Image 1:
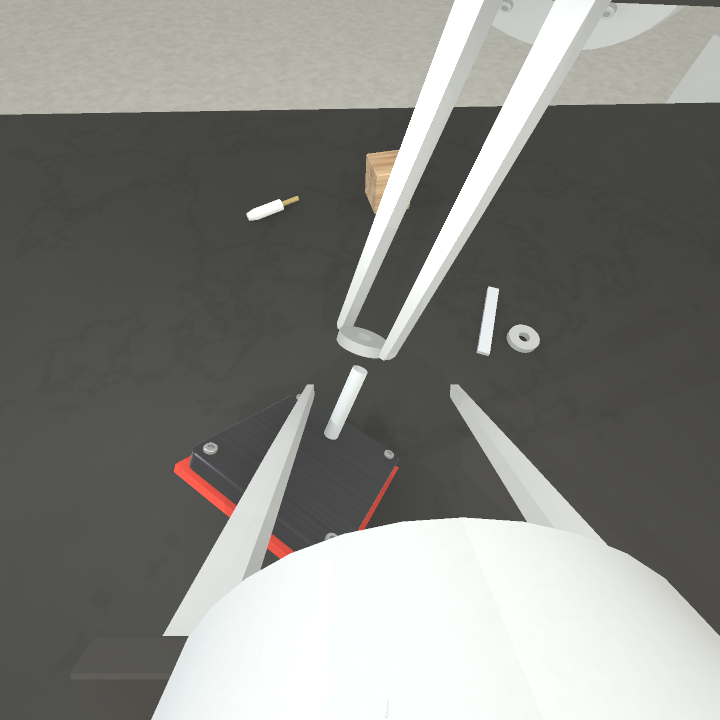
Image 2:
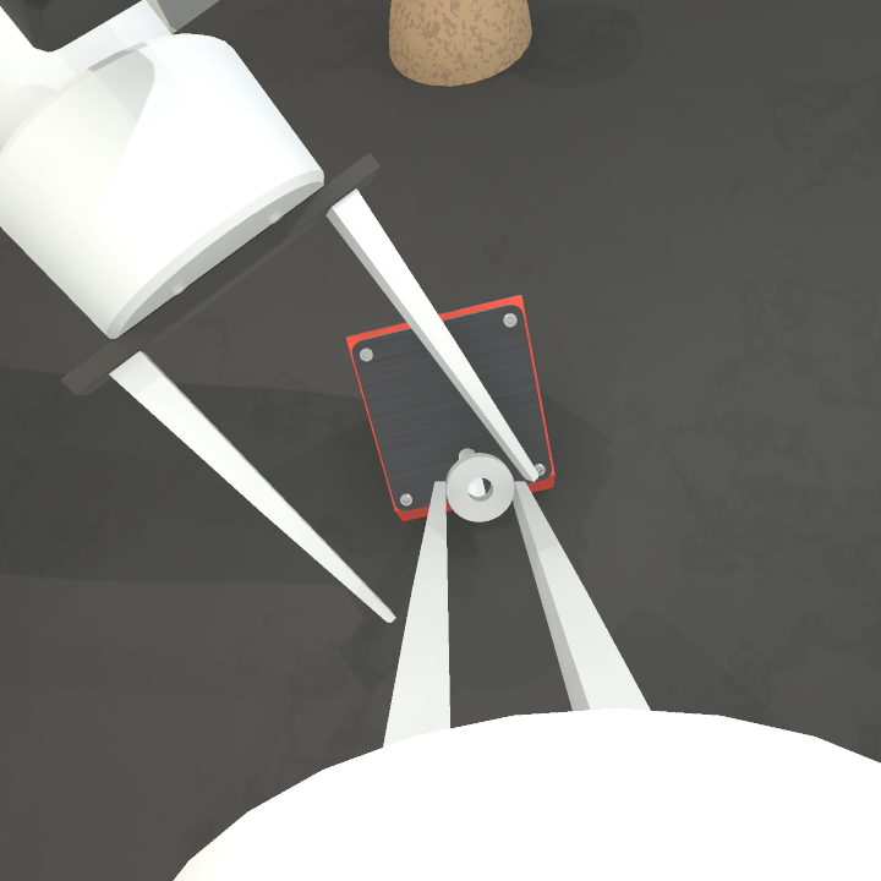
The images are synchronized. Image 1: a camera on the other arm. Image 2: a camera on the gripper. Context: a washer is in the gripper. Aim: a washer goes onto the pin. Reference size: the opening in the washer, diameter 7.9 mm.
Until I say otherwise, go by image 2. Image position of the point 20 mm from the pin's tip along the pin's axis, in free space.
(480,517)

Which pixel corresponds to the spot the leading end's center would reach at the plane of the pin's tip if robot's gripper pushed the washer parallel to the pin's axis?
(475,471)

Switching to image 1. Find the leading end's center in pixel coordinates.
(360,346)

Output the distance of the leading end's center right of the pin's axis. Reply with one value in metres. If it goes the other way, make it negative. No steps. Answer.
-0.0039

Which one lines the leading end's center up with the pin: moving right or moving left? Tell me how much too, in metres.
Right, 0.0039 m

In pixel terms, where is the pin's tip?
(360,369)

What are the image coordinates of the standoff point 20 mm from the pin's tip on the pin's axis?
(377,330)

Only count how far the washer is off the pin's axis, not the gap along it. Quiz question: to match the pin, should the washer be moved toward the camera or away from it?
Away from it

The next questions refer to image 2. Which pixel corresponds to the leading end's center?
(478,485)

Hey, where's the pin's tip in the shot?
(474,492)

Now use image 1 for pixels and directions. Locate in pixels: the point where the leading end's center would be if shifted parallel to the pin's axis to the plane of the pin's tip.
(349,371)

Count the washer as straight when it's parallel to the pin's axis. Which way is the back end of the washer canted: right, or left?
It's canted left.

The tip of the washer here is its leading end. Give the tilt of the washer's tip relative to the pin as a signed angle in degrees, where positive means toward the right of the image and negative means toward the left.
+4°

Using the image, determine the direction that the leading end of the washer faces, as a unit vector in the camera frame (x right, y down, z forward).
[-0.31, 0.87, 0.38]

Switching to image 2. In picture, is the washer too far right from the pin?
Yes

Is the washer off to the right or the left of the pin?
It's off to the right.
